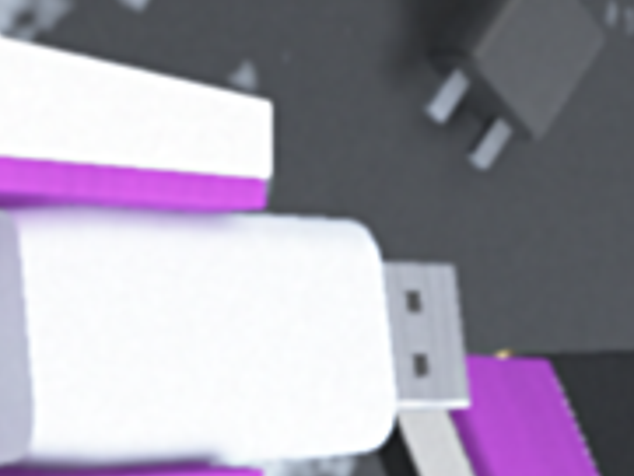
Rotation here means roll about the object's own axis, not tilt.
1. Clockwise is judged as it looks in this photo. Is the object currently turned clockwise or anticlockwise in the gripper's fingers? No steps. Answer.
anticlockwise
